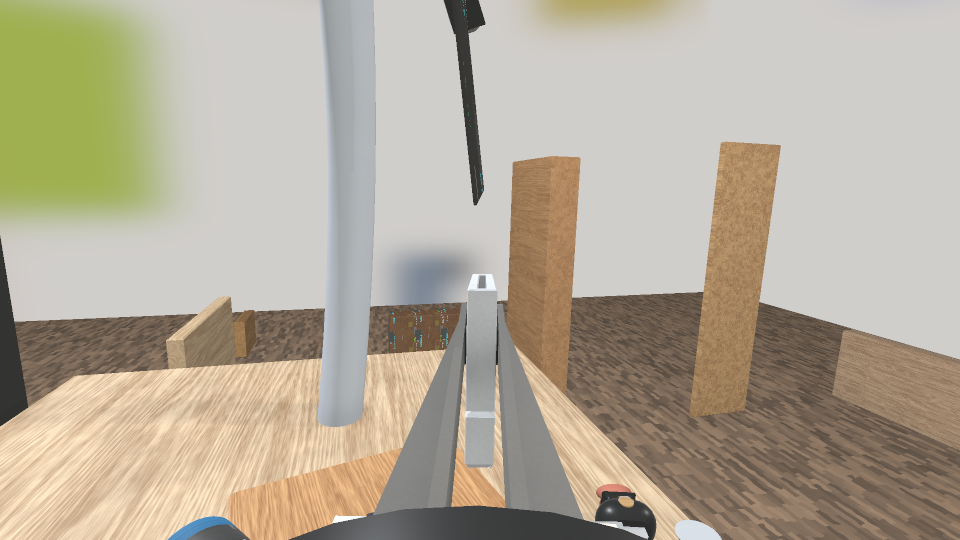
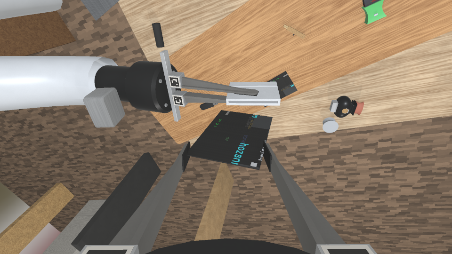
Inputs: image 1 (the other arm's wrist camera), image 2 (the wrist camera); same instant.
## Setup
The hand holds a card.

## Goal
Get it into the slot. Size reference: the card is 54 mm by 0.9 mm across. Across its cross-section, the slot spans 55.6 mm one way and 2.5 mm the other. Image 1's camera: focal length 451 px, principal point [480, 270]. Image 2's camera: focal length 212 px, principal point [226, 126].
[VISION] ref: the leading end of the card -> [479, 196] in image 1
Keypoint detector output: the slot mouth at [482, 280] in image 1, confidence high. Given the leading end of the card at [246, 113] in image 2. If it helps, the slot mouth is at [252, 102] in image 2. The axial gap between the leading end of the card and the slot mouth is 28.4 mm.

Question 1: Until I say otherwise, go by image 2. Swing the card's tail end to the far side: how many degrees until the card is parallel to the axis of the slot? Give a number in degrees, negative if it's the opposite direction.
+7
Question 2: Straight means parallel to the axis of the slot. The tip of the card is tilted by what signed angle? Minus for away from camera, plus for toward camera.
-7°
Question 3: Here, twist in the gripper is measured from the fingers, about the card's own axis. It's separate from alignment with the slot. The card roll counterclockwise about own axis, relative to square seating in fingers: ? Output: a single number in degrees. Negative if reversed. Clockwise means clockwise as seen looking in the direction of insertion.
-2
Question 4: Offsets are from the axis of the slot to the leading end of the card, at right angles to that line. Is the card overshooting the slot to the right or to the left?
left
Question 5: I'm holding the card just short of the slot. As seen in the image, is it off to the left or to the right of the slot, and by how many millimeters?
To the left, 6.8 mm
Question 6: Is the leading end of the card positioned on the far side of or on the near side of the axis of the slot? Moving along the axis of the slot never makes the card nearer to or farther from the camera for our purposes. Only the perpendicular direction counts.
Near side
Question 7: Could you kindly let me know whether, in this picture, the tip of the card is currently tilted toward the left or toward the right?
The tip is tilted toward the right.
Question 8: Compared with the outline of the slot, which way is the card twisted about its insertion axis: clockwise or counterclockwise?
It's twisted clockwise.
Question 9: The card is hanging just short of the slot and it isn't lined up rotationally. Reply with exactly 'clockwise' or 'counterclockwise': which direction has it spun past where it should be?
clockwise
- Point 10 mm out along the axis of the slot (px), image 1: [483, 251]
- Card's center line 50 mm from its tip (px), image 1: [463, 33]
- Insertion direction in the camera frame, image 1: [-0.02, 1.00, 0.06]
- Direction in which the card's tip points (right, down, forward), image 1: [0.10, 0.97, 0.24]
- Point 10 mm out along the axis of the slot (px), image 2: [252, 106]
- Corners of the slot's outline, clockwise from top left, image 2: [228, 101], [277, 101], [277, 103], [228, 103]
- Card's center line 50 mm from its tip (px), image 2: [233, 136]
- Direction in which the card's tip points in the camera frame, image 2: [0.29, -0.44, 0.85]
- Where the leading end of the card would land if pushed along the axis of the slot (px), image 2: [246, 101]
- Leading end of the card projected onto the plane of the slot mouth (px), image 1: [478, 281]
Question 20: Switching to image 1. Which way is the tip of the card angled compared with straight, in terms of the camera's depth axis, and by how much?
Away from the camera, 10°
